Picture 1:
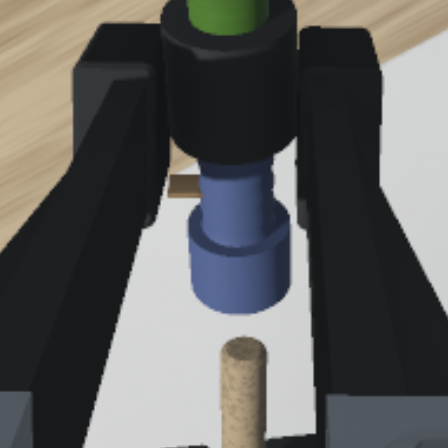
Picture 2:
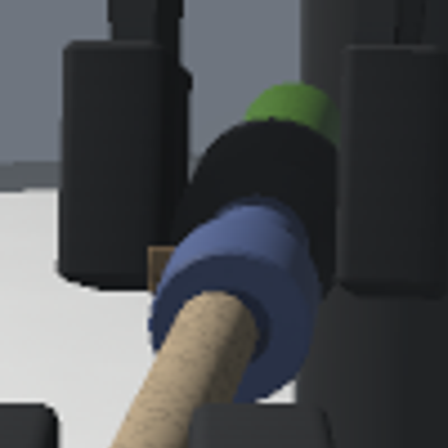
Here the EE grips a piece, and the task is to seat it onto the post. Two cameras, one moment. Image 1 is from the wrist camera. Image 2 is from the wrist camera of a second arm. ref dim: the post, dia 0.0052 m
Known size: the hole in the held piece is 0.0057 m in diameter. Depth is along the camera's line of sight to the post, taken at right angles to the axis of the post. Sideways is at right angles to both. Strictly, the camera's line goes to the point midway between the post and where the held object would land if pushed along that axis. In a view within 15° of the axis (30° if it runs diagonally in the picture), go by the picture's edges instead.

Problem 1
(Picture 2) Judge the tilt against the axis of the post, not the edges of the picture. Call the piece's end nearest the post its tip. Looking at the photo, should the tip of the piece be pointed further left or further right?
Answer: It should be pointed further left.
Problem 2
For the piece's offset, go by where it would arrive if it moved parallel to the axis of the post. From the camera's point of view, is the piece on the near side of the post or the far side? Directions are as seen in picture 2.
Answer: The far side.
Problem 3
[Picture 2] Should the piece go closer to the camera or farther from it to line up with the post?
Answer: Closer
